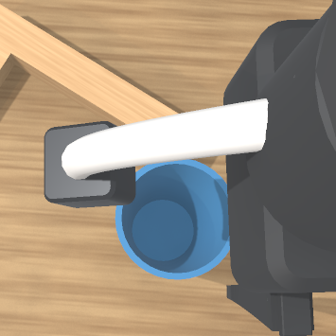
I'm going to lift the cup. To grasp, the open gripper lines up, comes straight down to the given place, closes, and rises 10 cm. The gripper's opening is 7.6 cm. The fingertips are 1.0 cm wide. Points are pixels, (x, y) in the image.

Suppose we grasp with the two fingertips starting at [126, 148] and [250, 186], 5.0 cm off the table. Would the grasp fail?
Yes.
